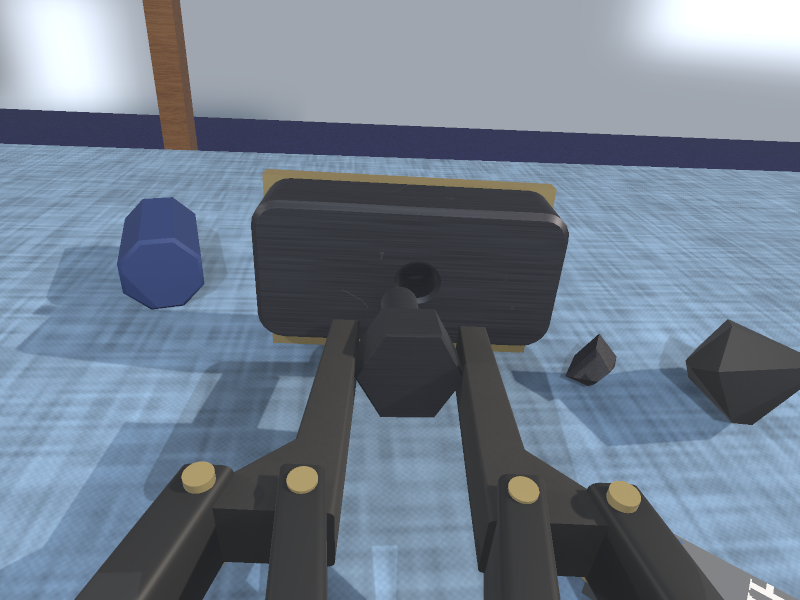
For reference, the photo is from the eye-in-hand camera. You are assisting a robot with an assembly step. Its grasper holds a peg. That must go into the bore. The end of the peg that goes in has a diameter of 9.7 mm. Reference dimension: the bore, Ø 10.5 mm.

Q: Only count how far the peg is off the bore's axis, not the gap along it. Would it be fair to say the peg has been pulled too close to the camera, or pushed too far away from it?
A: pushed
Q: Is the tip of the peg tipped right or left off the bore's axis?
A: left
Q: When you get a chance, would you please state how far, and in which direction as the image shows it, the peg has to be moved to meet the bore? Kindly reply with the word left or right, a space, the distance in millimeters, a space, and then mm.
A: right 5 mm
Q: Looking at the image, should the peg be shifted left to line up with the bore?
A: No
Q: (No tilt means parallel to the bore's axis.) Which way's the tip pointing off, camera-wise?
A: Away from the camera.
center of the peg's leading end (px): [399, 303]
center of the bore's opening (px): [417, 282]
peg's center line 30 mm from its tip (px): [407, 359]
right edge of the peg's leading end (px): [416, 301]
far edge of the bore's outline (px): [418, 299]
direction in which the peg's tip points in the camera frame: [-0.06, -0.39, 0.92]
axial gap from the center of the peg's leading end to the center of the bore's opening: 2 mm
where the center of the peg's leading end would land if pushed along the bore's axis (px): [398, 299]
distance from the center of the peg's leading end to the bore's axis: 7 mm
